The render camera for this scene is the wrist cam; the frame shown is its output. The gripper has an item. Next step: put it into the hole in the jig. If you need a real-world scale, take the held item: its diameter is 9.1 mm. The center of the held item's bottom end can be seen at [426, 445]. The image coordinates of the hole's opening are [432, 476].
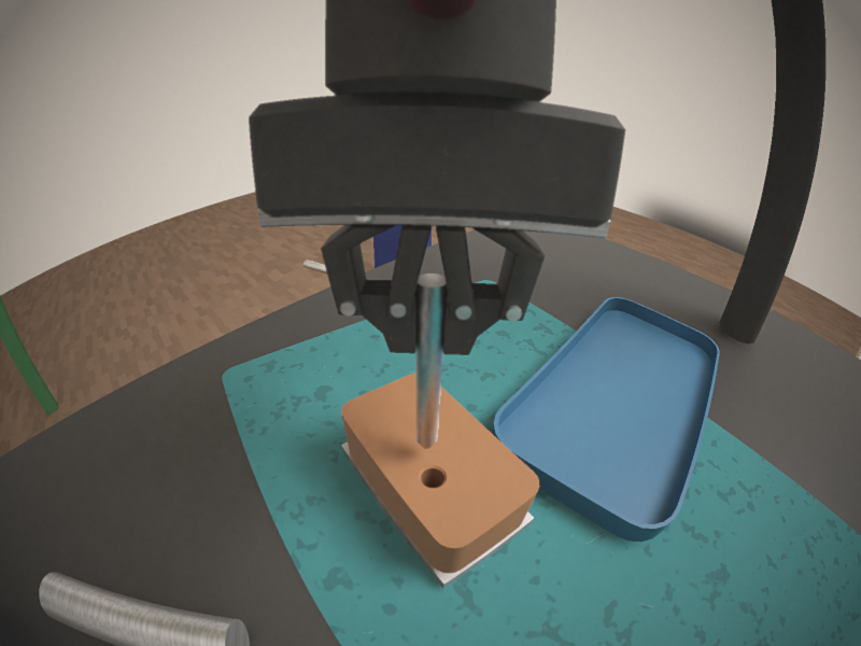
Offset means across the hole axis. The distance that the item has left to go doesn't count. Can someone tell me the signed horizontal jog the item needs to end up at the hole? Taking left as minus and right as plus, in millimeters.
+3.2 mm
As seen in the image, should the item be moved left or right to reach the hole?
Right
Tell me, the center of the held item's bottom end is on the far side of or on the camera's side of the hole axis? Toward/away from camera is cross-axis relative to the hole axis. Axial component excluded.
far side
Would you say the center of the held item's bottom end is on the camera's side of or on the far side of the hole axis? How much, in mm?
11.4 mm to the far side
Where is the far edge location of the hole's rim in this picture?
[433, 467]
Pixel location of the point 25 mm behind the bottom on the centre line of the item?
[427, 405]
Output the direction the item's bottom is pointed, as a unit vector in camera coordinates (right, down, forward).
[-0.03, 0.83, 0.56]
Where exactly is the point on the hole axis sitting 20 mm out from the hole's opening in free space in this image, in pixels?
[434, 449]
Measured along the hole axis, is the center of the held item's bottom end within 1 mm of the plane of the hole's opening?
no
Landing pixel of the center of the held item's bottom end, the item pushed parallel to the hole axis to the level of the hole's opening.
[426, 455]
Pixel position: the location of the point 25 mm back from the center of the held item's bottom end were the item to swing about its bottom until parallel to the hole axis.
[427, 406]
